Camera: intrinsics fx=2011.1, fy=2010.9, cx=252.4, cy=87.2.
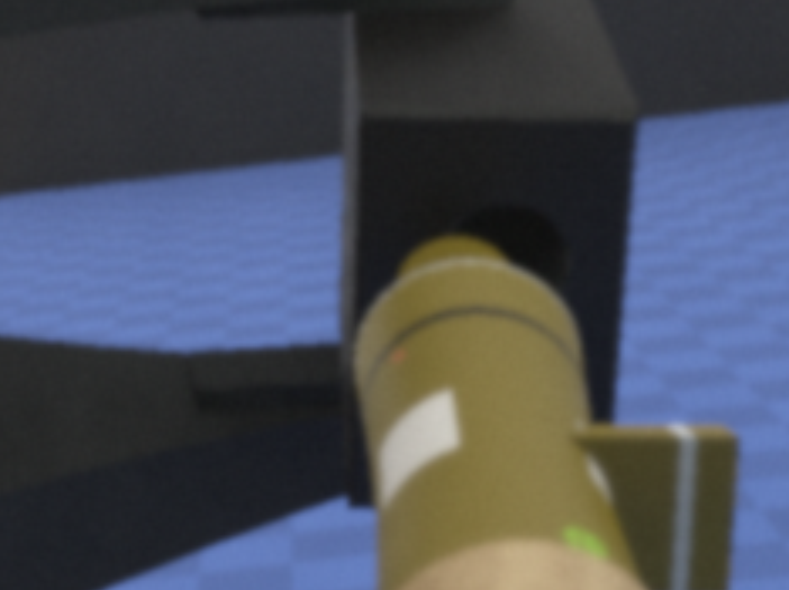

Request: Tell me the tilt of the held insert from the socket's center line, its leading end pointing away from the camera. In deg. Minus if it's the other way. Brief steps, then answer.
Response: Leading end at (455, 289)
30 mm back along its center line: (497, 544)
If it were straight, that would be at (497, 544)
The difference has a component of 0.0 px further from the camera
At about 16.71 px/mm, that's 0.0 / 16.71 = 0.0 mm
Its back end leans asin(0.0 / 30) = 0° that way
Final answer: 0
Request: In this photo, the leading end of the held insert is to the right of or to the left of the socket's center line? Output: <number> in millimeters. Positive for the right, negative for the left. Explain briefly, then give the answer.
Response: Leading end at (455, 289), socket at (504, 264)
Gap along the axis ≈ 3.9 mm
Pushed straight in, it lands at (450, 264)
Its miss has a component of 52.8 px to the left
Scale that way ≈ 14.92 px/mm
Offset = 52.8 / 14.92 = 3.5 mm
Final answer: -3.5
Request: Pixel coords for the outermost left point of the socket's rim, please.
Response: (442, 275)
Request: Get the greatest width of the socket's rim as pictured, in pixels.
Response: 128 px
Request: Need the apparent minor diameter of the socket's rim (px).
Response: 114 px
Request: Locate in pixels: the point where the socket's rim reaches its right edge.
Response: (567, 252)
